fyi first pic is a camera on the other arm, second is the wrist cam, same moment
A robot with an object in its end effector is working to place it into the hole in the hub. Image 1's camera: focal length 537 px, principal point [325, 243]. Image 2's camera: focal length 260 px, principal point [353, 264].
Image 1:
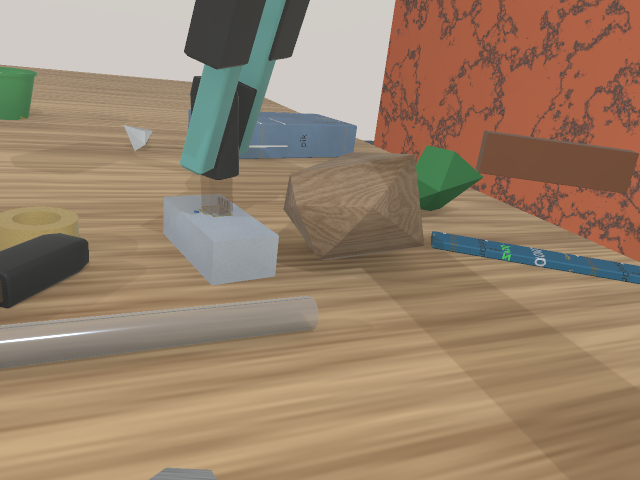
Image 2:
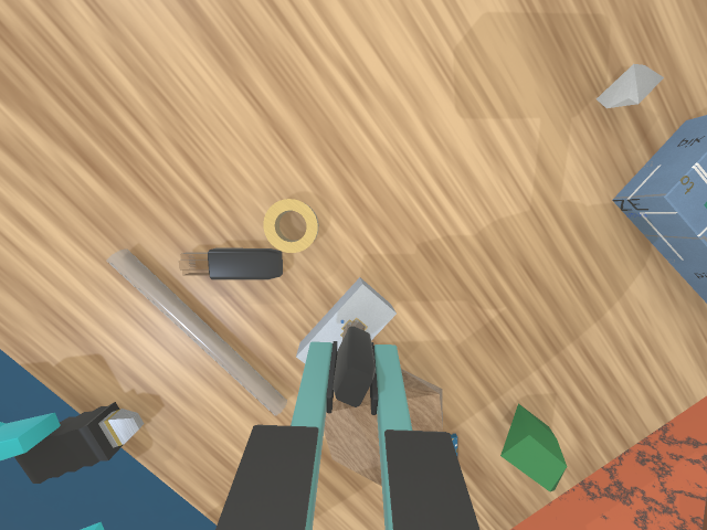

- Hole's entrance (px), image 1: [216, 211]
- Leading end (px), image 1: [217, 209]
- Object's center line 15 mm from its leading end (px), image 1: [216, 173]
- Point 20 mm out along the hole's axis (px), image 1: [219, 162]
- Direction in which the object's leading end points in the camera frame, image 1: [-0.05, 0.92, 0.40]
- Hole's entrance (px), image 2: [354, 331]
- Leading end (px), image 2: [354, 331]
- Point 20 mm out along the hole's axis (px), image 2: [357, 349]
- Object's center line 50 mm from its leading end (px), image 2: [353, 385]
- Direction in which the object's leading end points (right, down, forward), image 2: [0.00, -0.13, 0.99]
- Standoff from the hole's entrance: 1 mm
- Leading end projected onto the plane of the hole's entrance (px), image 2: [354, 331]
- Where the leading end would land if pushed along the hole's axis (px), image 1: [217, 211]
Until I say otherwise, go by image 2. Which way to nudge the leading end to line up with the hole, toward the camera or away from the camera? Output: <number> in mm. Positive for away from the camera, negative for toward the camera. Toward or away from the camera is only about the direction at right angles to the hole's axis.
0
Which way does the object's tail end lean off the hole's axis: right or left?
Left
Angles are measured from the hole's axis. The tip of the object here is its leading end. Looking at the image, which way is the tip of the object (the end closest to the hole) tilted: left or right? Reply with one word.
right
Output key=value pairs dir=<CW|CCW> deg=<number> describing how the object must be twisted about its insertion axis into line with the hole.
dir=CW deg=17
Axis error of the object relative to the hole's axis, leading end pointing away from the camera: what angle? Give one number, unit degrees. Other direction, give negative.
3
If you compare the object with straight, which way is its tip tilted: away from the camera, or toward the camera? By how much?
Away from the camera, 3 degrees
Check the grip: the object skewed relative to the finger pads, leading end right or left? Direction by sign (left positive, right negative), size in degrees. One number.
0
